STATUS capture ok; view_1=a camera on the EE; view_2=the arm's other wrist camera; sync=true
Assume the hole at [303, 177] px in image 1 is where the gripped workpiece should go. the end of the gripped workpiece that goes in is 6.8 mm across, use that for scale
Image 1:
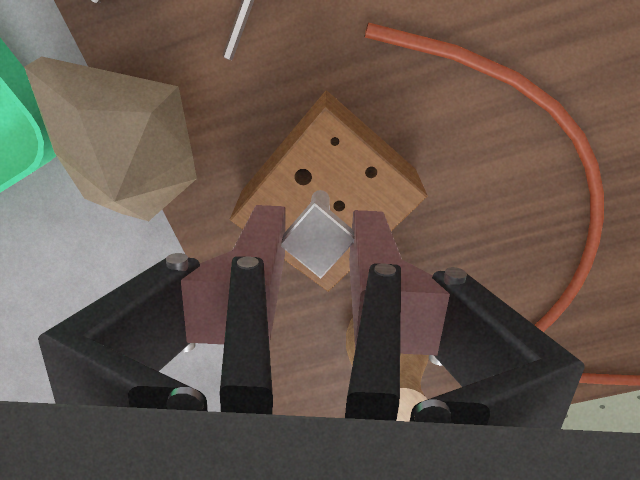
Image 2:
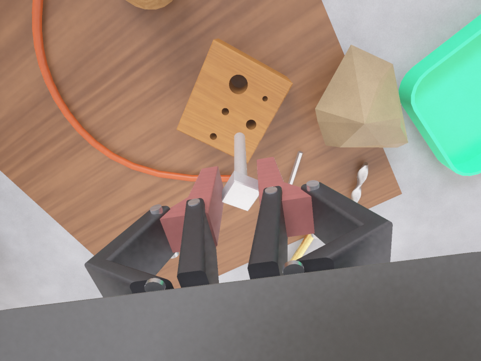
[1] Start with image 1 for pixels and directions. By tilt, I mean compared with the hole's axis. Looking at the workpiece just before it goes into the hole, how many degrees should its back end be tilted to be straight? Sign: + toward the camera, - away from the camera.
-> -11°
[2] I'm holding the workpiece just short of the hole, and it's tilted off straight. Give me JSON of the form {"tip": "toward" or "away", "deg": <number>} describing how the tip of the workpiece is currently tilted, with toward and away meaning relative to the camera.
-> {"tip": "away", "deg": 11}
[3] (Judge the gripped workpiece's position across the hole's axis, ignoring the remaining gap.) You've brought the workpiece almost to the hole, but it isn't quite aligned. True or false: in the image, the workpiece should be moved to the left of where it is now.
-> True
